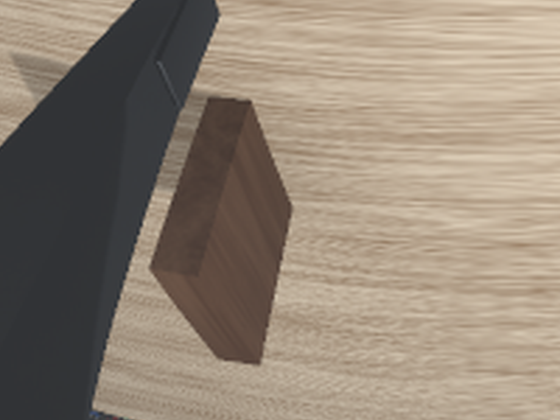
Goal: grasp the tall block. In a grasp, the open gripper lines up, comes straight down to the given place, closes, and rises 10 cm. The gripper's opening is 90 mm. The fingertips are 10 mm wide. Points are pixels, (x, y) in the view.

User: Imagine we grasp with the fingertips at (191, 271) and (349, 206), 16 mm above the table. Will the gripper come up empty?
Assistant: Yes.
